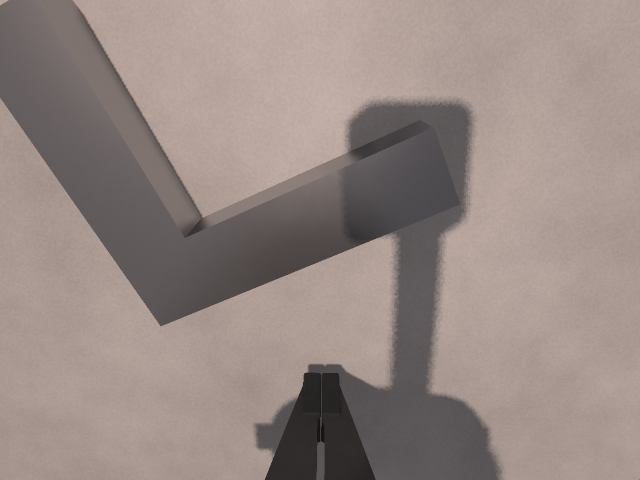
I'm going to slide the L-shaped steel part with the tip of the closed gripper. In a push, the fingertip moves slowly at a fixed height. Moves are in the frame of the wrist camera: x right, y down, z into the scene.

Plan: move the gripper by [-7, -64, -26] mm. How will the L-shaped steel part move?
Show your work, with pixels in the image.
The push goes from [321, 386] to [297, 199].
In the image, it goes mostly up.
The center of mass is at [211, 192].
The push's line passes right of the center of mass.
Pushing up, right of the center of mass, turns it counterclockwise.
Answer: It slides, and turns counterclockwise by about 15° (seen from above).

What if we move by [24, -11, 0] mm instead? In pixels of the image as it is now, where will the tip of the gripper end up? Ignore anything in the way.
[387, 354]

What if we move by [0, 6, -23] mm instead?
[321, 433]
